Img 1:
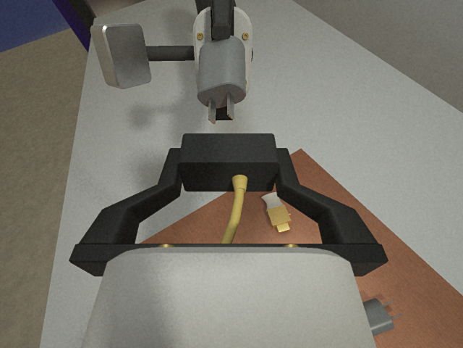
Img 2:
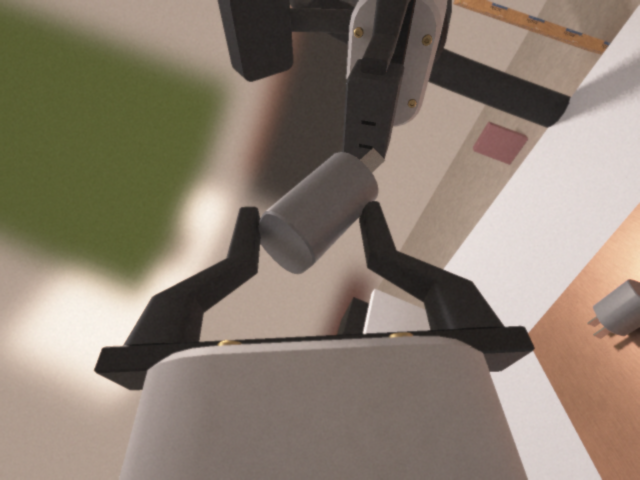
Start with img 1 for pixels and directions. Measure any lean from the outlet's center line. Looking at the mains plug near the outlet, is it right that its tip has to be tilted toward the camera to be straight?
Yes
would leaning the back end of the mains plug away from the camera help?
yes
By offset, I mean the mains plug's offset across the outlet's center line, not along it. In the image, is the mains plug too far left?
Yes
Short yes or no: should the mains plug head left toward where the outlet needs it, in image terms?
No
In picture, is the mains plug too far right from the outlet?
No
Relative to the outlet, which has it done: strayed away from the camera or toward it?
away
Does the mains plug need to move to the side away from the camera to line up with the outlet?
No
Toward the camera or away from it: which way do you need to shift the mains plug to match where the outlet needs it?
Toward
